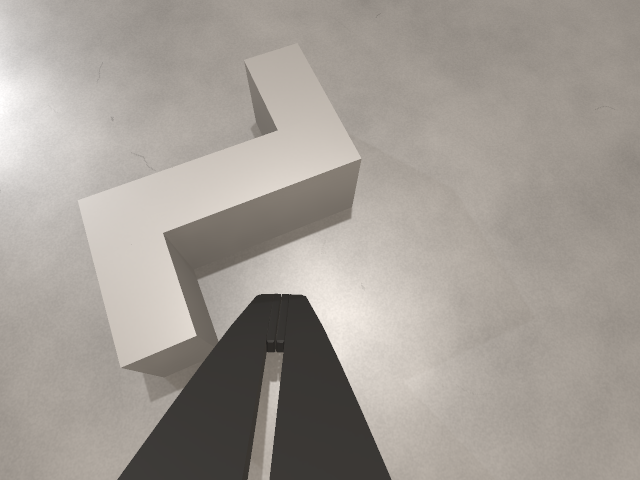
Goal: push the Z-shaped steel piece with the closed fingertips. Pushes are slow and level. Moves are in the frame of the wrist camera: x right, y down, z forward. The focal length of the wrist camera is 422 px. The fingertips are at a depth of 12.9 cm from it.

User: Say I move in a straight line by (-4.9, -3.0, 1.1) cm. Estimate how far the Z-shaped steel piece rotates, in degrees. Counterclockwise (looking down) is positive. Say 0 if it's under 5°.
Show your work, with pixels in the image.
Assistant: The push goes from (281, 298) to (137, 204).
In the image, it goes mostly left.
The center of mass is at (233, 204).
The push's line passes below the center of mass.
Pushing left, below the center of mass, turns it clockwise.
Answer: -43

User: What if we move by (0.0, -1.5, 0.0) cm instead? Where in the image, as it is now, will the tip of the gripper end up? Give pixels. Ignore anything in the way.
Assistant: (281, 251)

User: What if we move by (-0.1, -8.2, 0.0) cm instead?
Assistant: (278, 32)

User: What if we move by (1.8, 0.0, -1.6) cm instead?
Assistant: (344, 305)

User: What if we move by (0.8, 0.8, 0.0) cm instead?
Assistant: (307, 323)

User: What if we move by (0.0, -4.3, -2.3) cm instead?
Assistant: (273, 141)

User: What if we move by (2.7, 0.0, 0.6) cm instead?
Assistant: (367, 296)
